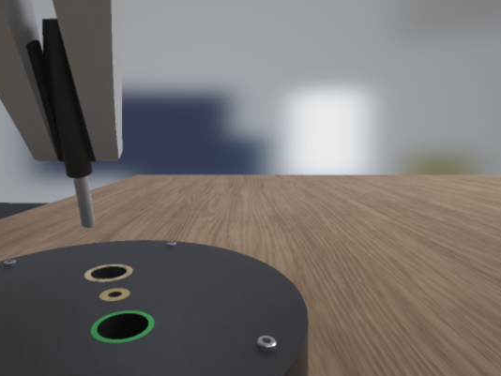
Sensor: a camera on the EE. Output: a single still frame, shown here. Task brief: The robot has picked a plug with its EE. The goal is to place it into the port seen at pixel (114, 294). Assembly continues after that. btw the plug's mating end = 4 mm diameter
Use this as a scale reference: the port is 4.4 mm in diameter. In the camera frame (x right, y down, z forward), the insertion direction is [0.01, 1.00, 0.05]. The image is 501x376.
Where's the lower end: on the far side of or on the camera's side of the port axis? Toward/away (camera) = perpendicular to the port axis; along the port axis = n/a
Camera's side
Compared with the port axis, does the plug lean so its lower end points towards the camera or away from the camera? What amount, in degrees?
Away, 21°
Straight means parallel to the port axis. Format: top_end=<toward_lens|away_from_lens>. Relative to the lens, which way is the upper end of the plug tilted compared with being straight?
top_end=toward_lens
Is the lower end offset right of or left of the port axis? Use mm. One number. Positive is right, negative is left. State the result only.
-7.4
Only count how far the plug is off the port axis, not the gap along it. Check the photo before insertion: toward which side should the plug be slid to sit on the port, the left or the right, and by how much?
The right, 7.4 mm
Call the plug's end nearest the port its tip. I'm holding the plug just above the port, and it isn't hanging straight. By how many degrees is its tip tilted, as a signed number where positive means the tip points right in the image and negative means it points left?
6°
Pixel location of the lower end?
(88, 225)
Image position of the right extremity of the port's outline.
(121, 293)
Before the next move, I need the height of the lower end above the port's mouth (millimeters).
24.8 mm
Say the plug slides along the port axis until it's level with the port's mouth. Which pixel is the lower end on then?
(90, 304)
